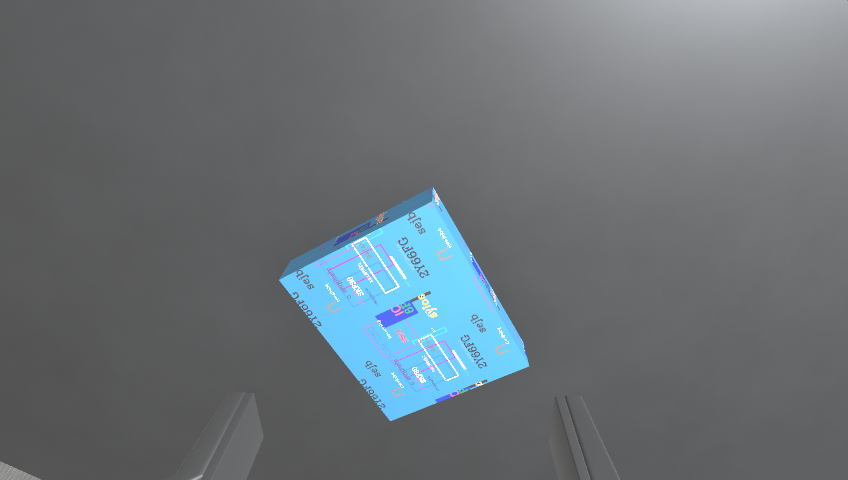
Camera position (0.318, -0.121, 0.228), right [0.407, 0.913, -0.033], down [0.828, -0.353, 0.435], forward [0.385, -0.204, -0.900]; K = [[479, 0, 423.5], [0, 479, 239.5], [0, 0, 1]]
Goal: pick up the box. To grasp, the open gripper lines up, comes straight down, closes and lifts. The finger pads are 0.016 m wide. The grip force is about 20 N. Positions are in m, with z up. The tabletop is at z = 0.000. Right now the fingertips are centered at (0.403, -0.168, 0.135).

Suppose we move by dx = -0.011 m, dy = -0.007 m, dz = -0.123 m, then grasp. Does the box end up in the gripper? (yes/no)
no
